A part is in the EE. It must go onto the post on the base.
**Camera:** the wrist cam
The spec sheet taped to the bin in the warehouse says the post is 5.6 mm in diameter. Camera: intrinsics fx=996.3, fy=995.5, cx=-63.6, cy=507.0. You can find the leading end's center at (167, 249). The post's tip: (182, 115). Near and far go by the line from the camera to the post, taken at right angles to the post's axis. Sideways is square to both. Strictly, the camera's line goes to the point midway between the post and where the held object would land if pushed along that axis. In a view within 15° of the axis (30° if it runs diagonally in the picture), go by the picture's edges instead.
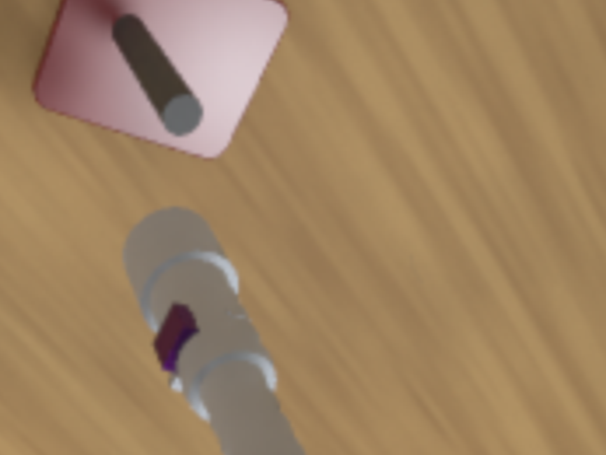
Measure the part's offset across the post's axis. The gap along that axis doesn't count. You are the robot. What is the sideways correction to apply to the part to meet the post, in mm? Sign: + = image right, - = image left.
+10.4 mm
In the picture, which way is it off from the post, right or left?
left
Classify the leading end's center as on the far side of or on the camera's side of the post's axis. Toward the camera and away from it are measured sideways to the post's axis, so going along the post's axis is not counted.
Far side
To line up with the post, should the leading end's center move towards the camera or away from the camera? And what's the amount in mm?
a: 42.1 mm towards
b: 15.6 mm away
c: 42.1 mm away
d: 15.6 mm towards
d
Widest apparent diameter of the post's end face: 44 px
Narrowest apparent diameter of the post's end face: 37 px
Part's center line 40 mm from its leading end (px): (236, 397)
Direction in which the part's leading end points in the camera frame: [-0.03, -0.64, 0.77]
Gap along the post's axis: 2.3 mm
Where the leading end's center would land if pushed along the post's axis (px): (164, 242)
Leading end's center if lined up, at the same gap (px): (186, 121)
